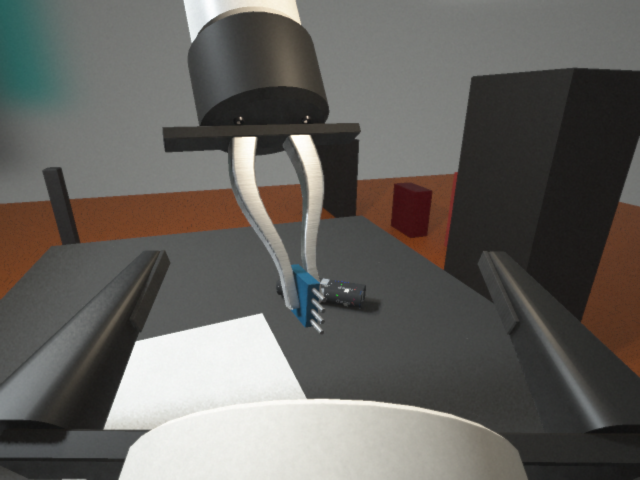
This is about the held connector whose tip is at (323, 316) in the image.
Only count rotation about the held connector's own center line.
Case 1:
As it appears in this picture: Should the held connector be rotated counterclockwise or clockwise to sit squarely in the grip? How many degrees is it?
counterclockwise, 5°

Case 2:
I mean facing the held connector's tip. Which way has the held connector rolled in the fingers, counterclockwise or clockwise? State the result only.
clockwise

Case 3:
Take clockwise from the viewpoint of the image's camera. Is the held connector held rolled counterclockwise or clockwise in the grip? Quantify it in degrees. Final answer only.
clockwise, 5°
